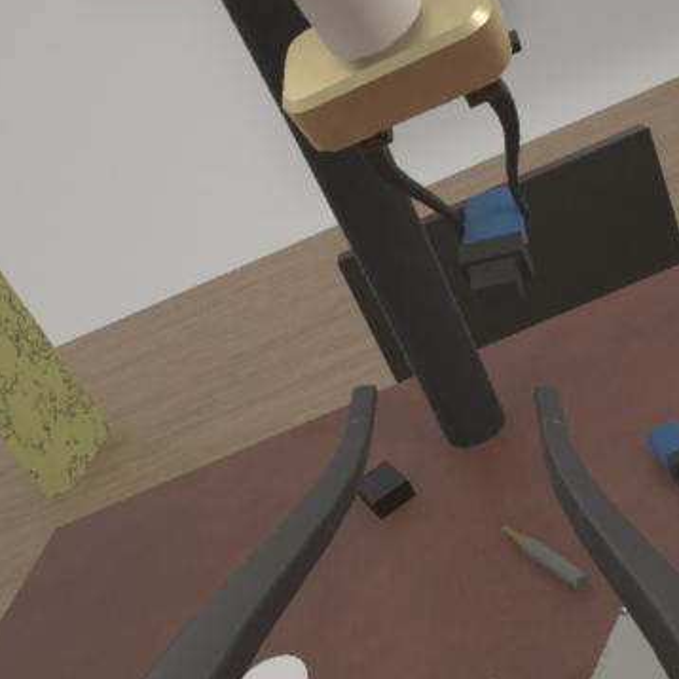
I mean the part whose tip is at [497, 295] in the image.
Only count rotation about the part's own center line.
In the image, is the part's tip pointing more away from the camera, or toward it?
Toward
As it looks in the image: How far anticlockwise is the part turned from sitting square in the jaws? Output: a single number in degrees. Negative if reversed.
-6
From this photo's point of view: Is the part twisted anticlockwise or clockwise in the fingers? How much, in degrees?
Clockwise, 6 deg
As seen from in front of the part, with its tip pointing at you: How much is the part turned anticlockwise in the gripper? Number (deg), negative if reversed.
-6
